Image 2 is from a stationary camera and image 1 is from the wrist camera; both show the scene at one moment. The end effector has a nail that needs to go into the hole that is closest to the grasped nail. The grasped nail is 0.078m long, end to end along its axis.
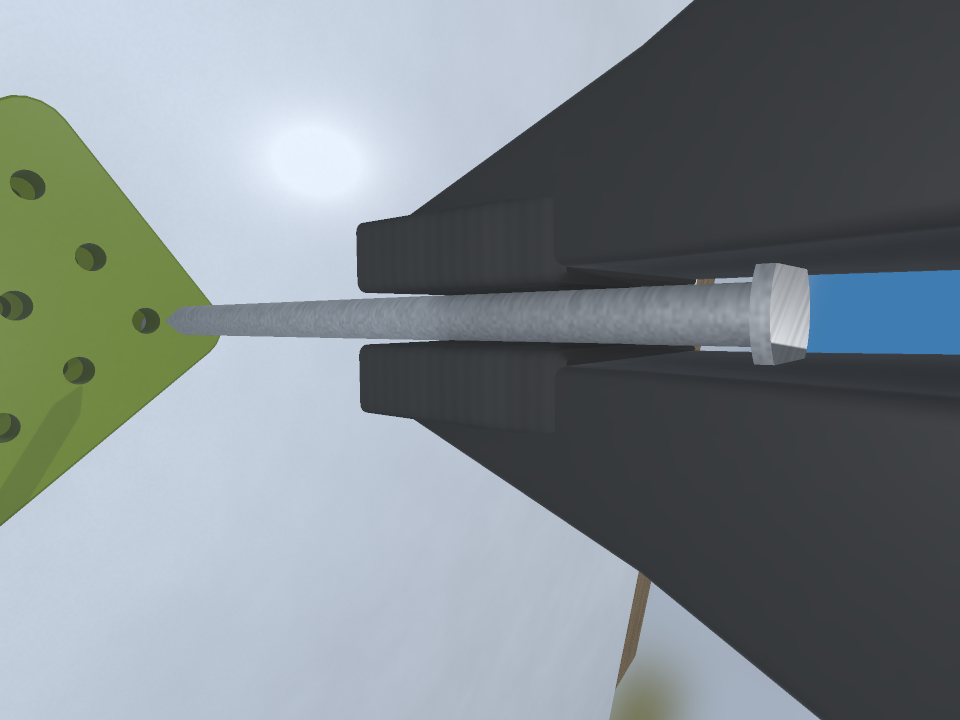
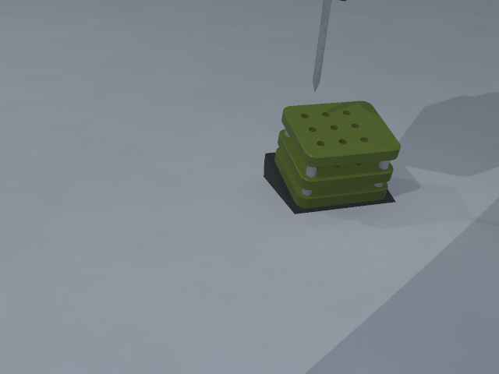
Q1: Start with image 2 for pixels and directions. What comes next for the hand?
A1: Swing the nail's back end 3° to the right, pivoting on its tip. Move the nail 2.6 mm to the left. Then slide it straight in.
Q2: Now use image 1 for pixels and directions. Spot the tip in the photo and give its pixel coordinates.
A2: (168, 320)
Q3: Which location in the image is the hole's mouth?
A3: (146, 320)
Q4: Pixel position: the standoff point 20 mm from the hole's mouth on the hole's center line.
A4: (199, 320)
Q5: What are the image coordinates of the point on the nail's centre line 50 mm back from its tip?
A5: (427, 318)
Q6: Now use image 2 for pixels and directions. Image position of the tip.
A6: (314, 91)
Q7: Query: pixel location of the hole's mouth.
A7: (304, 116)
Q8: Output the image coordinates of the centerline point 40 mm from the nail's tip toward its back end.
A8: (325, 17)
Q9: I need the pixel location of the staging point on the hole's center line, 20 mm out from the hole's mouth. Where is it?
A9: (311, 83)
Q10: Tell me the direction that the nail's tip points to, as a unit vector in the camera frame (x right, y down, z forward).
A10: [-0.06, 0.77, 0.63]
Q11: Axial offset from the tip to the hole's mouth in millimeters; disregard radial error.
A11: 16.1 mm
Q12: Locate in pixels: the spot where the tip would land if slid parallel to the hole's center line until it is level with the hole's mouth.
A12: (309, 117)
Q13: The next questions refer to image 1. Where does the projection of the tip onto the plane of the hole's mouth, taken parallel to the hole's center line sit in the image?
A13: (128, 321)
